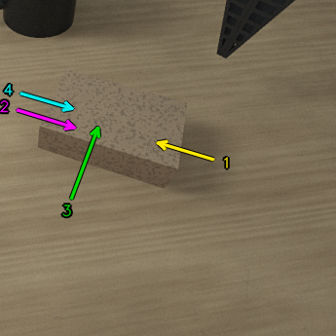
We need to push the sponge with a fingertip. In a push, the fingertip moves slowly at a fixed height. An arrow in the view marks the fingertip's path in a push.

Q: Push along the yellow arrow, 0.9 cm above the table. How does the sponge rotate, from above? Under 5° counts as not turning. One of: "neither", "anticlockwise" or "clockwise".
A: neither
